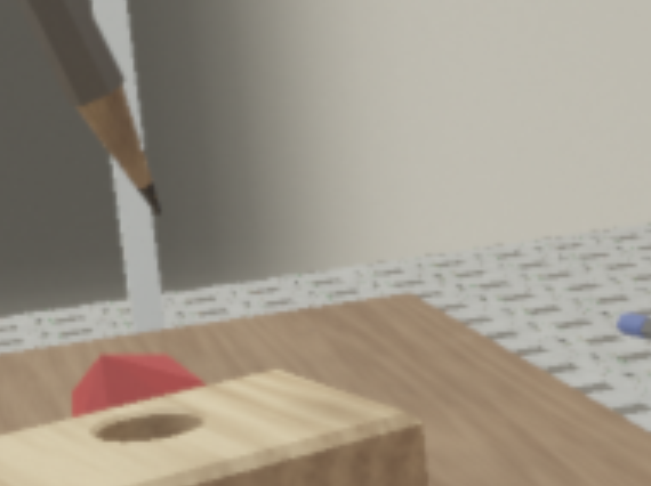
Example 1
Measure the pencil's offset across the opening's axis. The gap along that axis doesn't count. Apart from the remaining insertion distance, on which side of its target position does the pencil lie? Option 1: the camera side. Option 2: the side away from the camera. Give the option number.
2
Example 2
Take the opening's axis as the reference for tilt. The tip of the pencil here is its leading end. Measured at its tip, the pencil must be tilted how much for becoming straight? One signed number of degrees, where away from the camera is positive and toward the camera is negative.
-9°
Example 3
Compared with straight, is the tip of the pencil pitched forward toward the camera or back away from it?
The tip is pitched back away from the camera.
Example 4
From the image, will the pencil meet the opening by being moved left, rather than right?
Yes
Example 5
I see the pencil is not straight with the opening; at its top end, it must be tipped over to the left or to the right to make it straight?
It must be tipped to the right.
